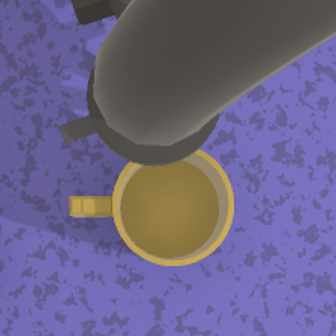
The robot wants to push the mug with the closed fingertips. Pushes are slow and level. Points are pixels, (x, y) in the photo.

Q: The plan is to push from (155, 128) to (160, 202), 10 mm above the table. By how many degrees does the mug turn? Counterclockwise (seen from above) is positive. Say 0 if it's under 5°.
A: 0
